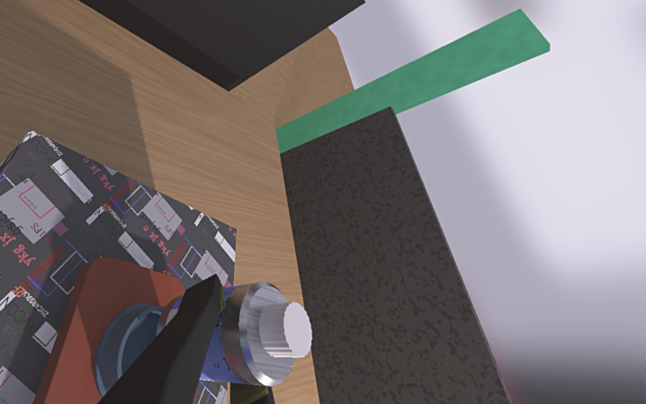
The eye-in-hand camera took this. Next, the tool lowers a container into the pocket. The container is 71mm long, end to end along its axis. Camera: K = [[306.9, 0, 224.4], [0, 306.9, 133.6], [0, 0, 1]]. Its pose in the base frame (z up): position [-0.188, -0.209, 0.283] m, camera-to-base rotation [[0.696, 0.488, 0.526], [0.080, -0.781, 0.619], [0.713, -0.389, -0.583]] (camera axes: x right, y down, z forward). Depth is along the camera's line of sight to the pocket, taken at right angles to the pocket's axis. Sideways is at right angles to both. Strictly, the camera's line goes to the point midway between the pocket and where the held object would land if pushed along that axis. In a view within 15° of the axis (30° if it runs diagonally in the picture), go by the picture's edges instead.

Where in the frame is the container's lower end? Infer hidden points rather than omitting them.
(183, 333)
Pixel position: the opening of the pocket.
(157, 354)
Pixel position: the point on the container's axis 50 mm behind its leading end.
(255, 330)
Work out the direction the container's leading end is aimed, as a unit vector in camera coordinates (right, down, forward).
[-0.69, 0.41, 0.60]
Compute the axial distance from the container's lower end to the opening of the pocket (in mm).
6.3 mm
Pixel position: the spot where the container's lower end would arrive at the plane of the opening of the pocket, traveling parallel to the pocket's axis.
(175, 333)
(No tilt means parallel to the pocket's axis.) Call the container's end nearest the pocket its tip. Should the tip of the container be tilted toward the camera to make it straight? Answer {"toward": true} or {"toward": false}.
{"toward": true}
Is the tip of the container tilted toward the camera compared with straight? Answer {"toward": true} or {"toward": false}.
{"toward": false}
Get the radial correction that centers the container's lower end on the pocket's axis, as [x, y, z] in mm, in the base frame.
[-9.5, -10.0, 0.0]
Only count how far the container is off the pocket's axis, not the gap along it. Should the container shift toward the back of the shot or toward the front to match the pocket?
Toward the front
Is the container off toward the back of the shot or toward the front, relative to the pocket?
Toward the back
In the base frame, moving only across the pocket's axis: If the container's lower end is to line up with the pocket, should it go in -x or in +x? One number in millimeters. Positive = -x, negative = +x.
9.5
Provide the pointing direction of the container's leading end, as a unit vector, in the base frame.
[0.03, -0.01, -1.00]
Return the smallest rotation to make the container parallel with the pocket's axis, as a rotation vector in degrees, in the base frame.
[1, 2, 0]
